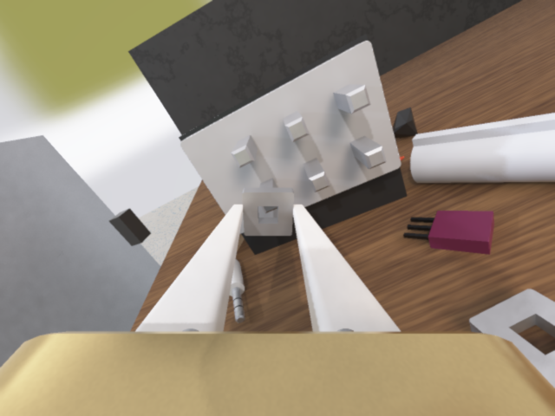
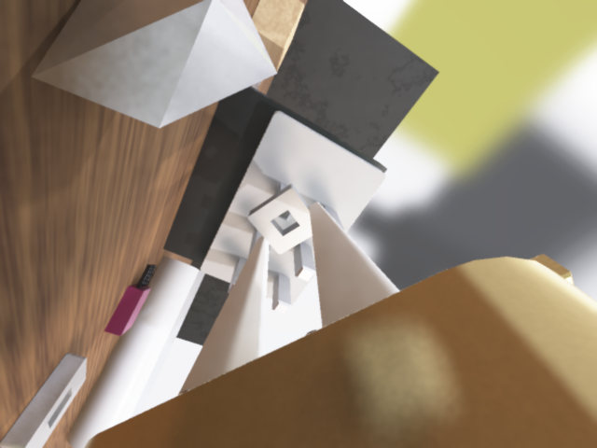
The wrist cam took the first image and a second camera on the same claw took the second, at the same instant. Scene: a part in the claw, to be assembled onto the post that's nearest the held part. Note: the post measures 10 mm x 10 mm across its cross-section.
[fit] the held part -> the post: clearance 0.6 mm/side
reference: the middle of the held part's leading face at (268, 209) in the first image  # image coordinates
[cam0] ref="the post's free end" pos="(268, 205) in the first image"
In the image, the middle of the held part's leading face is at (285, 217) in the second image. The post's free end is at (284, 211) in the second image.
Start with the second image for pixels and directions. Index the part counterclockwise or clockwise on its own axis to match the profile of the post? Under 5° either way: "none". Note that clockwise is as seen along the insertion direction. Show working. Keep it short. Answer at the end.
Across its leading end, its midline runs from (264, 230) to (307, 203)
Matched to the post, that would run from (273, 237) to (298, 196)
So it's rolled about 26° clockwise
So: Counterclockwise
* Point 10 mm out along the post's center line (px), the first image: (268, 213)
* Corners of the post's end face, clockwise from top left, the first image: (261, 202), (271, 198), (276, 207), (266, 212)
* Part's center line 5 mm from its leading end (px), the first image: (268, 213)
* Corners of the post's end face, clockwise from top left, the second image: (281, 204), (292, 209), (286, 219), (275, 214)
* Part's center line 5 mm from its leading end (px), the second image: (285, 221)
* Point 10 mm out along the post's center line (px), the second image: (284, 219)
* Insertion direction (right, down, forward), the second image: [-0.02, -0.46, 0.89]
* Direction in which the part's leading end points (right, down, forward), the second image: [0.00, -0.47, 0.88]
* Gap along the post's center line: 6.4 mm
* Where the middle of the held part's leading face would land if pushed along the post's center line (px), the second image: (285, 212)
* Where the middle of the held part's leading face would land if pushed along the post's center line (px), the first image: (268, 204)
